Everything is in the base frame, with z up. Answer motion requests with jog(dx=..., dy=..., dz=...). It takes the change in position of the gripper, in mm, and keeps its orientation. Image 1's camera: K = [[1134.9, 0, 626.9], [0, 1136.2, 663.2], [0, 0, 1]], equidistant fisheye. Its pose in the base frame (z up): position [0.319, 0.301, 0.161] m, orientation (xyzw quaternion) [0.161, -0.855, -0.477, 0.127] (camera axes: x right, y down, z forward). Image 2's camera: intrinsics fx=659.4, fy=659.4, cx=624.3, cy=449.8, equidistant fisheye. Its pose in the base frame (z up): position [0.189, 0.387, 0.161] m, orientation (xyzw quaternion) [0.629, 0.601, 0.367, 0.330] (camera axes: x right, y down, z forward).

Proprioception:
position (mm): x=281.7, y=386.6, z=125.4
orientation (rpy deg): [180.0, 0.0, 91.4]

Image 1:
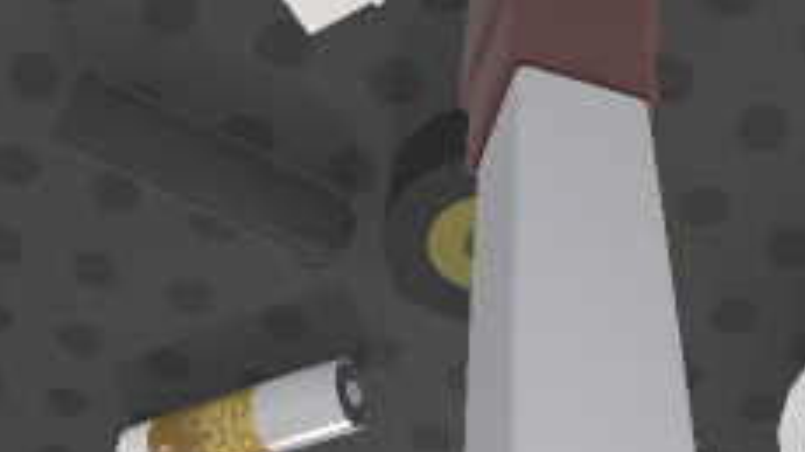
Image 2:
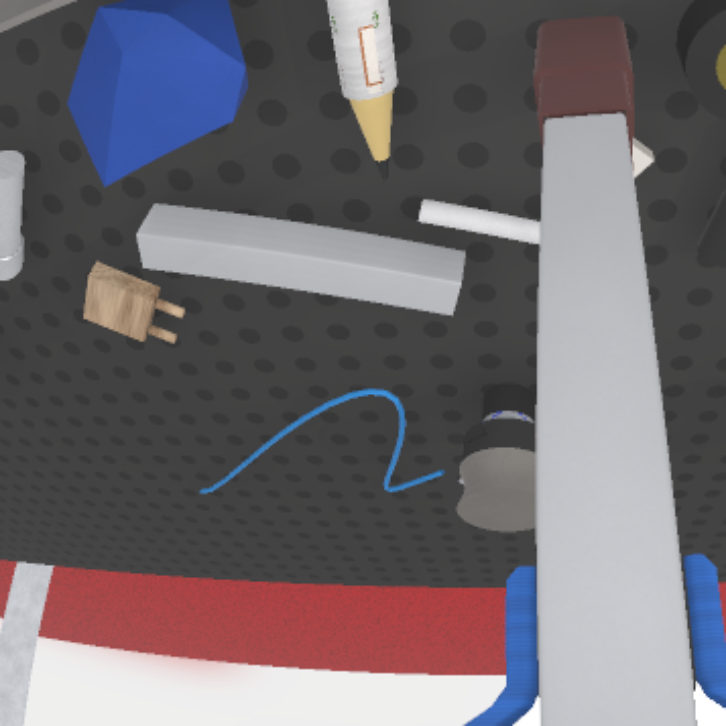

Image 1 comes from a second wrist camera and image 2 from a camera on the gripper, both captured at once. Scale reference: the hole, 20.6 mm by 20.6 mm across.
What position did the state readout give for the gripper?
x=281.7, y=386.6, z=125.4

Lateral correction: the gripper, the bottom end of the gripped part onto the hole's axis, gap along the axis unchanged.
jog(dx=0.2, dy=0.0, dz=0.0)

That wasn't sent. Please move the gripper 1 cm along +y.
jog(dx=0.0, dy=10.0, dz=0.0)
